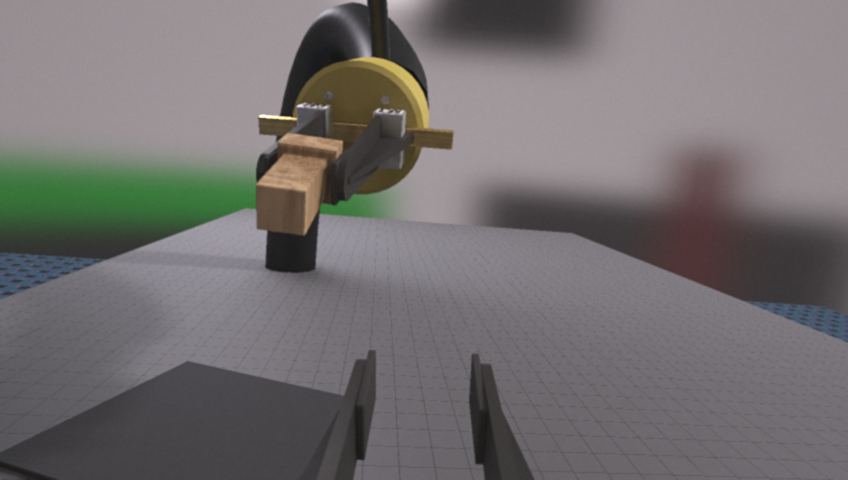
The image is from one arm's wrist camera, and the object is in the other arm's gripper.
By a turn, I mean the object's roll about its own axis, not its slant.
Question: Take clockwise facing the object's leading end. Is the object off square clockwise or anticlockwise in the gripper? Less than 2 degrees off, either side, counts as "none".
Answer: Clockwise

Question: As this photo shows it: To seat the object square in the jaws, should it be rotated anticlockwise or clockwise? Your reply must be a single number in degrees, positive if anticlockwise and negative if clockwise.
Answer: 5
